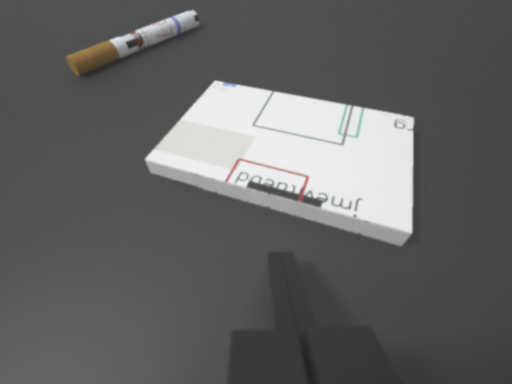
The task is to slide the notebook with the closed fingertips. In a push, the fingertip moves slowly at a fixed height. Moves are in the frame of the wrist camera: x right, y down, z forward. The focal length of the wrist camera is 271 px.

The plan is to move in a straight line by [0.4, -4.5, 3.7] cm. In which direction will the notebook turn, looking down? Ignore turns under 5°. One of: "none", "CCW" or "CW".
none
